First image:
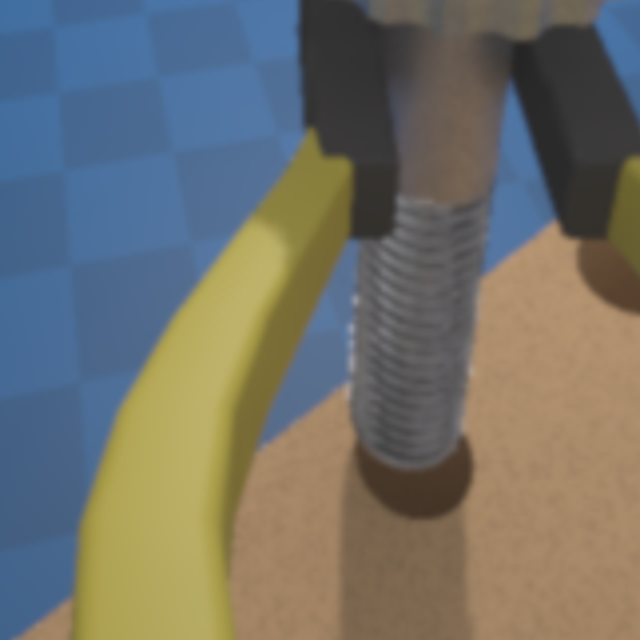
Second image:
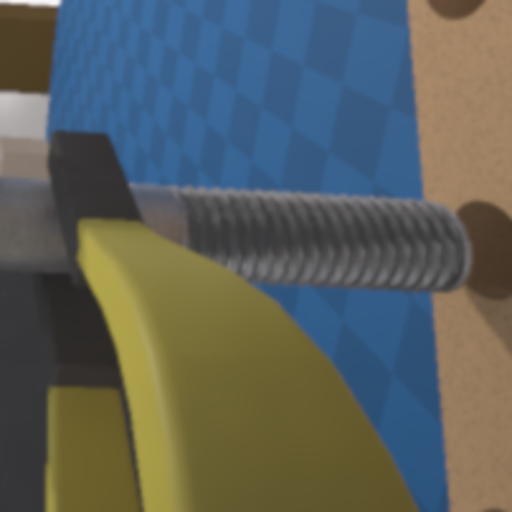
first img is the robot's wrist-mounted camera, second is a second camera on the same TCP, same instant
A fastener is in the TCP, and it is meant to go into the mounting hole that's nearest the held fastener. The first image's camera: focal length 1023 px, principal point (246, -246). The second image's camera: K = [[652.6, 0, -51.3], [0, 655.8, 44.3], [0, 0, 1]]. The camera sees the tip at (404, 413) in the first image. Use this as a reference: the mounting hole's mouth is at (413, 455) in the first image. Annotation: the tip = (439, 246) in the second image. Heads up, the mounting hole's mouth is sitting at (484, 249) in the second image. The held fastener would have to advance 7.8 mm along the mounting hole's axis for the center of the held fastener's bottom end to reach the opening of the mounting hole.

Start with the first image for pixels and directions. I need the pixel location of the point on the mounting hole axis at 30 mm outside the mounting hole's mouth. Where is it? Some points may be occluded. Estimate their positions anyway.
(426, 340)

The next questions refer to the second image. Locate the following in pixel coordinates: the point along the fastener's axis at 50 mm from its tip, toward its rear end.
(215, 234)

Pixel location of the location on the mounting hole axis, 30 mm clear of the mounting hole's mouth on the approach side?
(348, 241)

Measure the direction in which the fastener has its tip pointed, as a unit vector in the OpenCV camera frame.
[1.00, 0.06, 0.02]

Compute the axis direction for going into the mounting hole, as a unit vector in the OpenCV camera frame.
[1.00, 0.06, 0.03]

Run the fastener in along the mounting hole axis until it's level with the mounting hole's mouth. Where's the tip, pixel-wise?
(473, 248)

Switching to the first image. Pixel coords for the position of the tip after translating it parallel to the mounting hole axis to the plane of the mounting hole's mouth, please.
(401, 441)

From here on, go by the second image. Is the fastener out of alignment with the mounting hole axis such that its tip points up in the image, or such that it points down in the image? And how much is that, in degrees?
0°

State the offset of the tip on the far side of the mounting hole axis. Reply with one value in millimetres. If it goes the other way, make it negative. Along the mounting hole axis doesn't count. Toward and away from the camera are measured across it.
2.9

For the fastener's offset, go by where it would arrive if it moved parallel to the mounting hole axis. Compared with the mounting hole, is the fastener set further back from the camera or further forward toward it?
Further back

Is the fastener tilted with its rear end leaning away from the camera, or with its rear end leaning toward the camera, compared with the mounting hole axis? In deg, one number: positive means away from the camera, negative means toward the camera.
0
